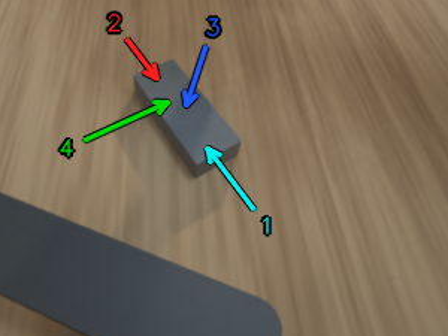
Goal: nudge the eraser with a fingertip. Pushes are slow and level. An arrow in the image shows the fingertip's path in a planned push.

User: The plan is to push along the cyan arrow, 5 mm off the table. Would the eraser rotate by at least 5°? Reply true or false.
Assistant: false
